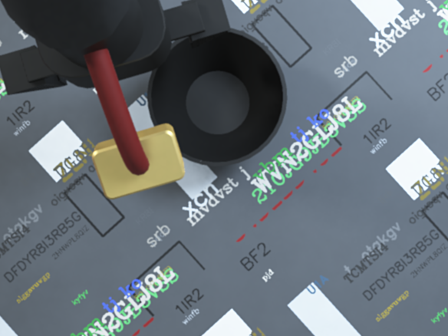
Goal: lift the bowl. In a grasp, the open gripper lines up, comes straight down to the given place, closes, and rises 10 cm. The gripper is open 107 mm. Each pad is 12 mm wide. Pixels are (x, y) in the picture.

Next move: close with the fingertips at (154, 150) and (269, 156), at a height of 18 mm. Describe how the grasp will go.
It slips out as the fingers close.
